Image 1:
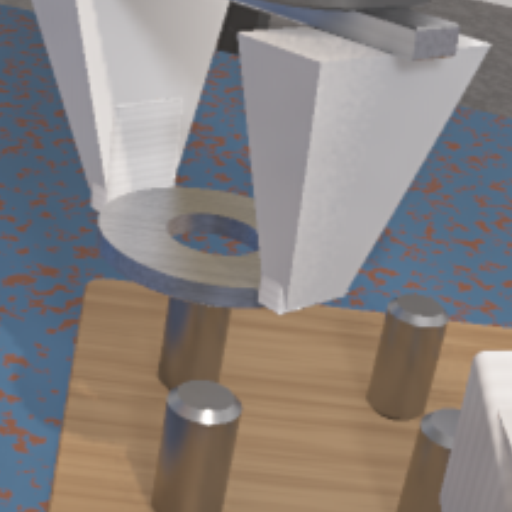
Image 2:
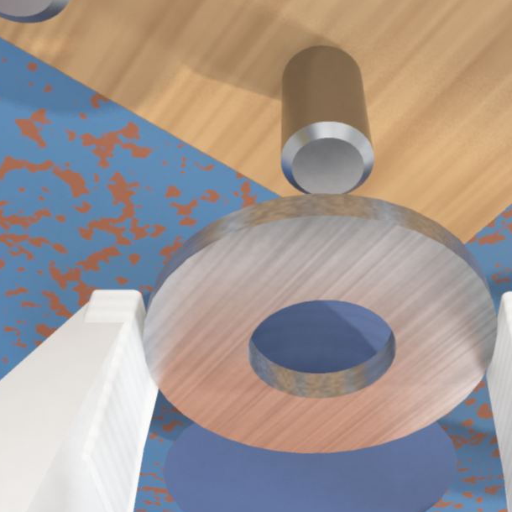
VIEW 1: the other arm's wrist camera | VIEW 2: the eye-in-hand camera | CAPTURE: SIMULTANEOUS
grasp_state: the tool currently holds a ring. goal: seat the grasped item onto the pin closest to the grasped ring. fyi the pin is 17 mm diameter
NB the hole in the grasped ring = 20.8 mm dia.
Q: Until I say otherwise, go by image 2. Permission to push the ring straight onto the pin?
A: Not yet. Move the ring 2.5 mm to the right and 3.1 mm nearer to the camera. Then slide it straight on.
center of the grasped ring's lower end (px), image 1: (211, 253)
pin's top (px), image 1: (206, 395)
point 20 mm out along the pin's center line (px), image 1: (219, 317)
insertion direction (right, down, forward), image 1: [-0.13, 0.91, 0.40]
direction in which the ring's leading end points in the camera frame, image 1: [-0.14, 0.91, 0.39]
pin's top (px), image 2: (327, 167)
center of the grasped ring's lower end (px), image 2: (321, 327)
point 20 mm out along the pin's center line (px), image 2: (333, 242)
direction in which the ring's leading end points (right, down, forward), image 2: [-0.05, -0.62, 0.78]
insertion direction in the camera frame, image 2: [-0.05, -0.64, 0.77]
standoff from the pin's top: 34.8 mm
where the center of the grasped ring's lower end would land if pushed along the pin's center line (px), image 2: (314, 182)
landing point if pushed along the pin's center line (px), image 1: (188, 393)
